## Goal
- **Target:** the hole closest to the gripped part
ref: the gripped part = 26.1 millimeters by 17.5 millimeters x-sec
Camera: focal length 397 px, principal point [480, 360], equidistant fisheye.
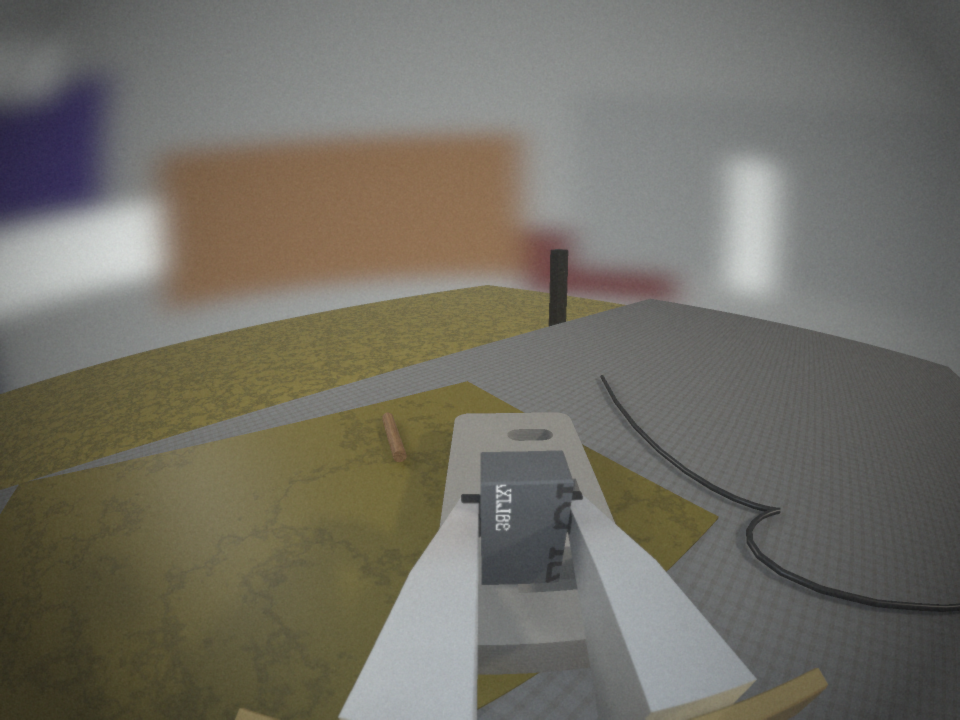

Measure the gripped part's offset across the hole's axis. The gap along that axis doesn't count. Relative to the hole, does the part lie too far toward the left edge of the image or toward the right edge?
It lies too far toward the left edge.
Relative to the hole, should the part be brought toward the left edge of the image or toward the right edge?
It should be brought toward the right edge.
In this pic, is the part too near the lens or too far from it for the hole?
Too near
